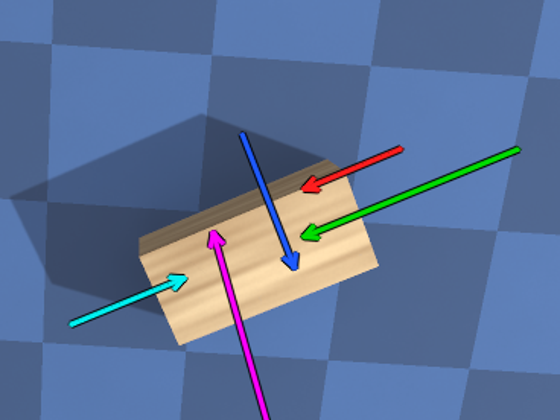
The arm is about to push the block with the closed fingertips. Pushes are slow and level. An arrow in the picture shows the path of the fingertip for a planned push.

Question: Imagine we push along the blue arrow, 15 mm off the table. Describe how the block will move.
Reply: It slides, and turns clockwise by about 40° (seen from above).
